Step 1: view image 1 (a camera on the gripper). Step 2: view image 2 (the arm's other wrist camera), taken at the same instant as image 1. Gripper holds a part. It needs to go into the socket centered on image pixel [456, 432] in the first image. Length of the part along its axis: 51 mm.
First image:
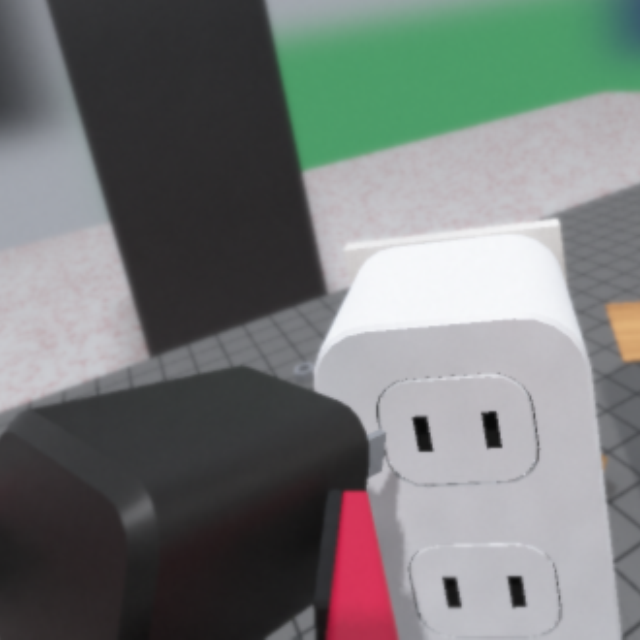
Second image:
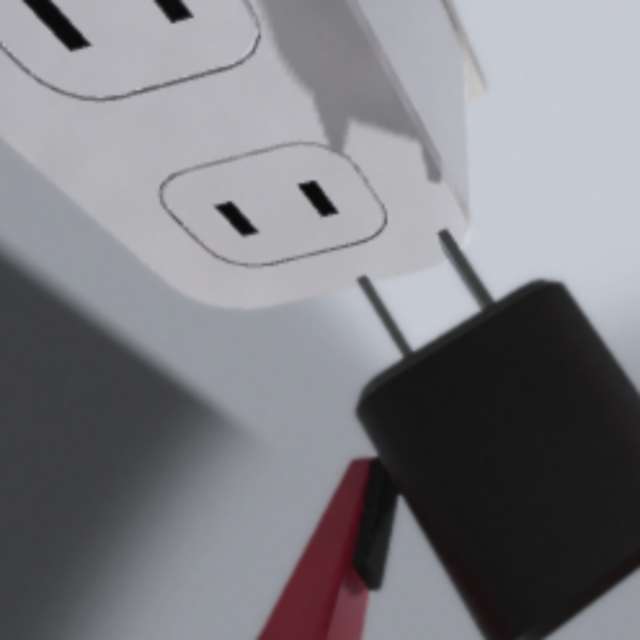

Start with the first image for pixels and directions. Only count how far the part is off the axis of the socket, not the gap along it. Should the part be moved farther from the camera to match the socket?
Yes

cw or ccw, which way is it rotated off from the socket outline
cw

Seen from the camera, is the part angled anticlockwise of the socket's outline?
No

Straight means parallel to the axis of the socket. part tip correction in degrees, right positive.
-29

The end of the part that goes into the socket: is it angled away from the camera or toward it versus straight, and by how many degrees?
Away from the camera, 15°

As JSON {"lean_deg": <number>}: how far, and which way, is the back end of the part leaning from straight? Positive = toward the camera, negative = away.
{"lean_deg": 15}

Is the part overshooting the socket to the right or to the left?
left

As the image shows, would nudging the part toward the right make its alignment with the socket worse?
No

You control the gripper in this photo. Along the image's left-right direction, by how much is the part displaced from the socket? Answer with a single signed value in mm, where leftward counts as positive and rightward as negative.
+18.0 mm
